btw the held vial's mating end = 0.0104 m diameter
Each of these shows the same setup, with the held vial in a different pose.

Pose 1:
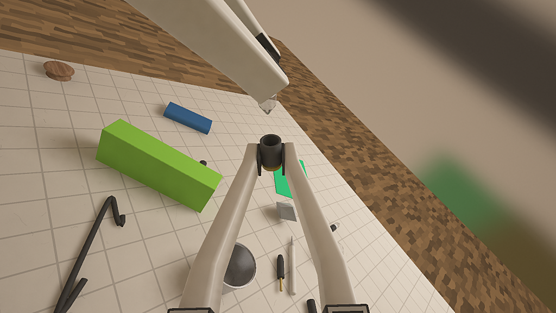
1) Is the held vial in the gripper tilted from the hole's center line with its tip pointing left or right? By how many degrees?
Left, 0.9°

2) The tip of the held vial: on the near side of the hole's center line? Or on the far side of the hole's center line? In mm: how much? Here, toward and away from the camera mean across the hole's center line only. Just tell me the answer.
Near side, 2 mm

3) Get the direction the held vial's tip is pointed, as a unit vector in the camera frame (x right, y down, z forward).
[-0.02, 0.46, 0.89]

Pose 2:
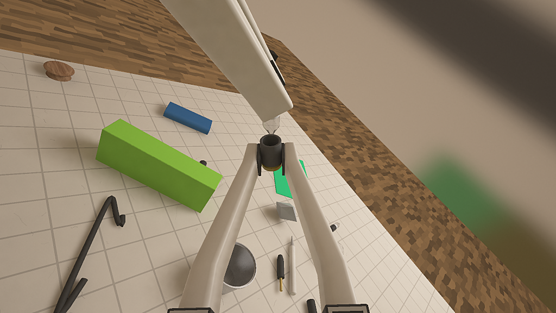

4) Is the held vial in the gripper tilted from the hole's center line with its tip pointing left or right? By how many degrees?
Left, 1.1°

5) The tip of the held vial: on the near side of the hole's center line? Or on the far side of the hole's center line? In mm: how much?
Near side, 4 mm

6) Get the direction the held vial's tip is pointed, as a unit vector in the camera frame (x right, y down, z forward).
[-0.02, 0.55, 0.84]

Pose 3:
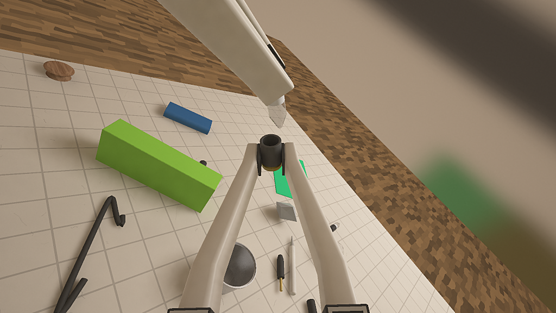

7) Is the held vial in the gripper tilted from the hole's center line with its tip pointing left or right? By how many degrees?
Right, 6.9°

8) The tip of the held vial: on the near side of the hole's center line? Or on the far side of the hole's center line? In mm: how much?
Near side, 4 mm

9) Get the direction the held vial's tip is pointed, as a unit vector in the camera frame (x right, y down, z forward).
[0.13, 0.70, 0.71]

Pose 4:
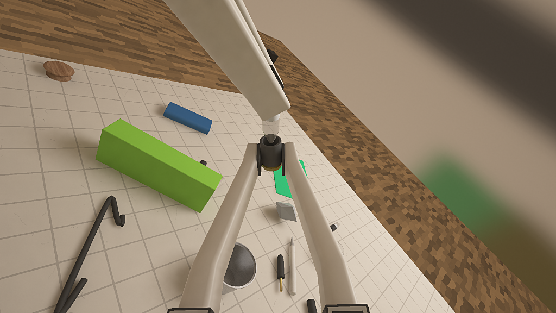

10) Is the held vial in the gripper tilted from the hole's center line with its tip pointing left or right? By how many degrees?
Left, 1.5°

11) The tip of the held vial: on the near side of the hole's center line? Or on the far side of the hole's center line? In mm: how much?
Near side, 4 mm

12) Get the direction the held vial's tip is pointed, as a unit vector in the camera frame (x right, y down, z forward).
[-0.01, 0.76, 0.65]

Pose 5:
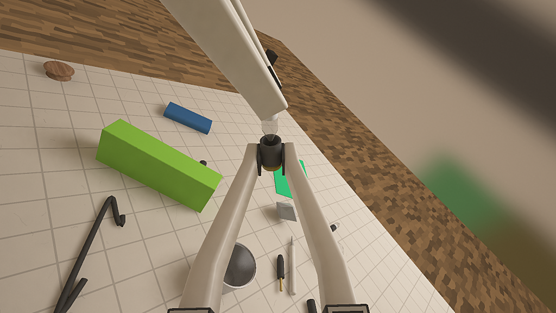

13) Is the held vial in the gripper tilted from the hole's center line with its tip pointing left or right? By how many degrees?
0.0°

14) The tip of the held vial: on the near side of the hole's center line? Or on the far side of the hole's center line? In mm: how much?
0 mm

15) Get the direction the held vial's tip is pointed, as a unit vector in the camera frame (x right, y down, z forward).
[0.02, 0.73, 0.68]

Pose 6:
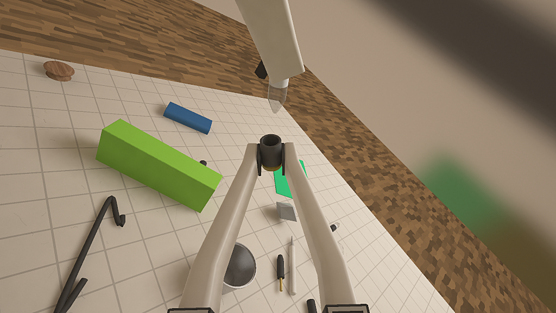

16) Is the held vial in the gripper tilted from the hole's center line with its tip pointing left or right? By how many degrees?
Left, 7.6°

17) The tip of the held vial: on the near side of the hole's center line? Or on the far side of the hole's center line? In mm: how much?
Near side, 2 mm

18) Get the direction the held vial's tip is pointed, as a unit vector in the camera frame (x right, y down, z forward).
[-0.12, 0.72, 0.69]

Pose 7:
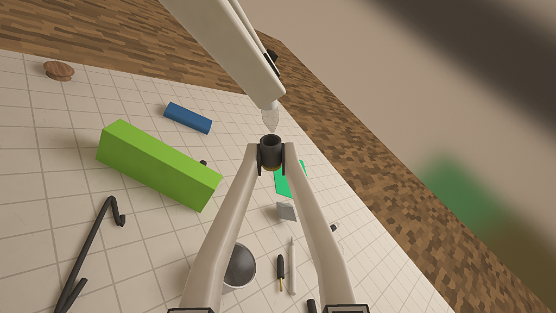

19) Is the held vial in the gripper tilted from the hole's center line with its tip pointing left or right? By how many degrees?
Right, 4.5°

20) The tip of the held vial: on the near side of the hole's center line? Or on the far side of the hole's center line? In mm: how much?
0 mm

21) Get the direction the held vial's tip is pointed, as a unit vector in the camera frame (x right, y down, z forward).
[0.09, 0.74, 0.66]

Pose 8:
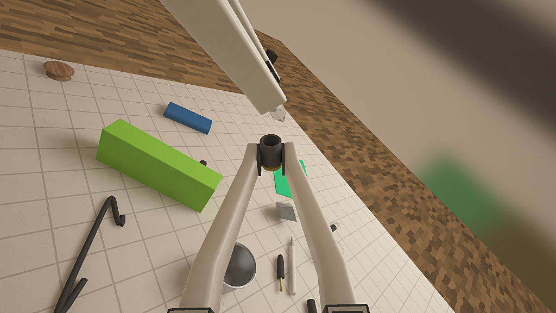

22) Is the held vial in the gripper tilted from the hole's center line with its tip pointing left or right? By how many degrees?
Right, 18.1°

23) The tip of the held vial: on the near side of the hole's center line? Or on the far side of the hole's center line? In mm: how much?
Far side, 18 mm

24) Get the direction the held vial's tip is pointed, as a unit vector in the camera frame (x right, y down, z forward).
[0.31, 0.40, 0.86]
